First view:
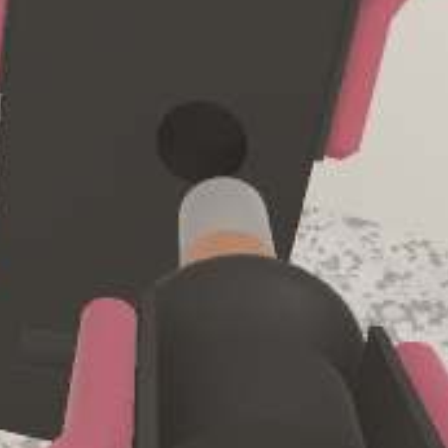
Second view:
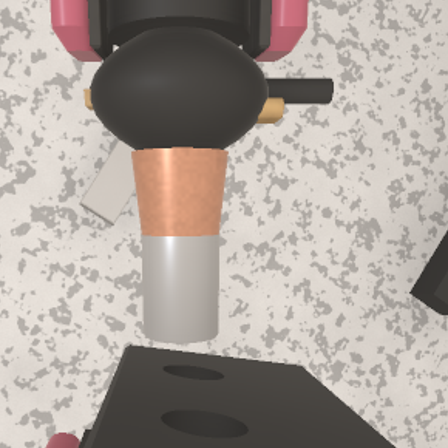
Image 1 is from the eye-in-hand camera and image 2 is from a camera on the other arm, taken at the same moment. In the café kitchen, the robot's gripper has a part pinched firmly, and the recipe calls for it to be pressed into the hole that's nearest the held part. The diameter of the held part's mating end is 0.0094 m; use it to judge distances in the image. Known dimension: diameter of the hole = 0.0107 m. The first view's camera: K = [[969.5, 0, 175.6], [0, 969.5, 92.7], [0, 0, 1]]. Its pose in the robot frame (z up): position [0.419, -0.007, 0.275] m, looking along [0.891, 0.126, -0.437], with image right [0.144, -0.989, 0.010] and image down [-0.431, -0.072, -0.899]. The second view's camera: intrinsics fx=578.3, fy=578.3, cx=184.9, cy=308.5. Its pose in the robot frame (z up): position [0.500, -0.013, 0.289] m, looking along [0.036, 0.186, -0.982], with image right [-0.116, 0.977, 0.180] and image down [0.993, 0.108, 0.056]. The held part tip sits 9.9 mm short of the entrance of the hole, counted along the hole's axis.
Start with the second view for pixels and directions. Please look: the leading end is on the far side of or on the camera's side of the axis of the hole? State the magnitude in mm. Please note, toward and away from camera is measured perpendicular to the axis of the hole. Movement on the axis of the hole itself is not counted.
2.7 mm to the far side
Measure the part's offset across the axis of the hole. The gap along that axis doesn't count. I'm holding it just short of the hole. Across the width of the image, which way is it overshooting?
To the left.
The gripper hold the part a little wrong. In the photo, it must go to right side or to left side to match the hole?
Right side
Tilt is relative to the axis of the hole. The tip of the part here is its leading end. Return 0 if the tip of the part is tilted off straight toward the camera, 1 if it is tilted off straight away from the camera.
1
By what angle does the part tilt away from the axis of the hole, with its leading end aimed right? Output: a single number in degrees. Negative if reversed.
7
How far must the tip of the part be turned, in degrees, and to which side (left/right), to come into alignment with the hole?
7 degrees, left
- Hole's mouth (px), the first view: (201, 143)
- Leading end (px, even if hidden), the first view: (222, 215)
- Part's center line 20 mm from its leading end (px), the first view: (233, 317)
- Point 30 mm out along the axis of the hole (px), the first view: (160, 289)
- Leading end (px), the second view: (181, 335)
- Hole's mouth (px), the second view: (204, 422)
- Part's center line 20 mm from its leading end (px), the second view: (179, 169)
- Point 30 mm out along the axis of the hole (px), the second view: (238, 172)
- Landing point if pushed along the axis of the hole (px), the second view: (171, 412)
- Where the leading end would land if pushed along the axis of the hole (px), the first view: (231, 174)
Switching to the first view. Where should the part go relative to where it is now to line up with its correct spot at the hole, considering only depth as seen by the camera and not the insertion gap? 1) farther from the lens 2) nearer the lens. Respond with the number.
2
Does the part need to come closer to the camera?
Yes.
